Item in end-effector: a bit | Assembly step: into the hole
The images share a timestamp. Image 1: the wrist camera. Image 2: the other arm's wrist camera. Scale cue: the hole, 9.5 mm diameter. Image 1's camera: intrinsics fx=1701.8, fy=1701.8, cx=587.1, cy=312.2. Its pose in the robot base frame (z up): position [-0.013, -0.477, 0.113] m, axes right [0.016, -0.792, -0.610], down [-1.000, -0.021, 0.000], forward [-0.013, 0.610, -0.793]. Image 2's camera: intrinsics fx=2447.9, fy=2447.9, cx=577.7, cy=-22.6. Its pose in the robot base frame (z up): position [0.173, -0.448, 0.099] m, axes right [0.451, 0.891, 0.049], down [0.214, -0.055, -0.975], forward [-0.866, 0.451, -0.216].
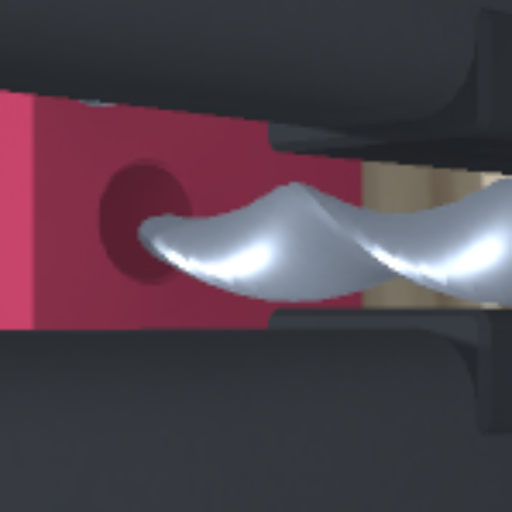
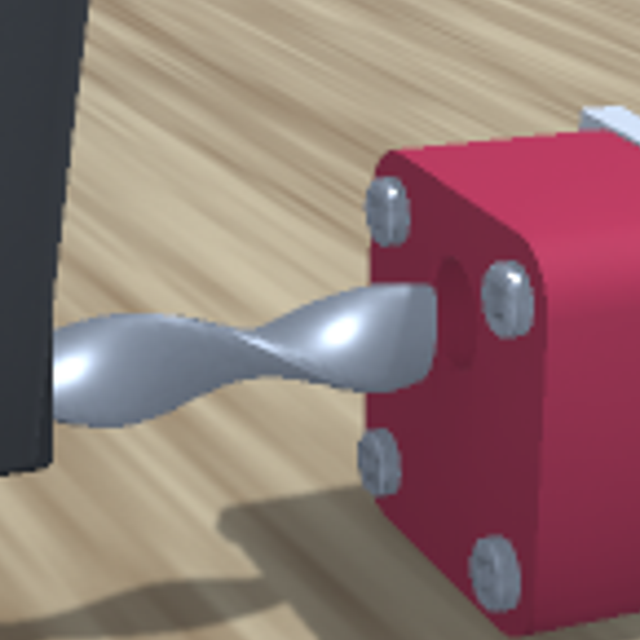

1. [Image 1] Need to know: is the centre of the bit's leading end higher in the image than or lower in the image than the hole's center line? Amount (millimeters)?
1.8 mm lower
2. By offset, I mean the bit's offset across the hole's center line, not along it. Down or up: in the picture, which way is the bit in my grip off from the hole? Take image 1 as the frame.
down
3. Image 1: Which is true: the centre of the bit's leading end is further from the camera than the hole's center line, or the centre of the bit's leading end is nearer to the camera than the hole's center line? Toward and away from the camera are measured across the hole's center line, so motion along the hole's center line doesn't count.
Further
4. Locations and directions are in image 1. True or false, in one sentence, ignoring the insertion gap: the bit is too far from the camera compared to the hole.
True, it is too far from the camera.
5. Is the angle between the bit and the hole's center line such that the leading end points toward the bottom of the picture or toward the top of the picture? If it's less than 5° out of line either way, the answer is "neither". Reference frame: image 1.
neither
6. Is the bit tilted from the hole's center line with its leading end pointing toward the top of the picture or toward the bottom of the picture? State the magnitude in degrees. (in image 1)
1° up
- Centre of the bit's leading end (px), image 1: (183, 243)
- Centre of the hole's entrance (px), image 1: (150, 221)
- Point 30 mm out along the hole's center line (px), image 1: (421, 208)
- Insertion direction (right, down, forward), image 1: [-0.79, 0.00, 0.61]
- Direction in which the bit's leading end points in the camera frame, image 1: [-0.79, -0.02, 0.62]
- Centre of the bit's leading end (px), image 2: (426, 332)
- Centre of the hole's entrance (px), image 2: (451, 314)
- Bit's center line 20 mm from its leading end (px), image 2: (204, 359)
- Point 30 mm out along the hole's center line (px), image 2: (113, 360)
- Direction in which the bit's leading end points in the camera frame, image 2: [0.89, -0.05, 0.45]
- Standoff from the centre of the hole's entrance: 1.6 mm
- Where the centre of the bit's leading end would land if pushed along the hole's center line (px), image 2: (442, 330)
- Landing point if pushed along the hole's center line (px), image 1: (171, 243)
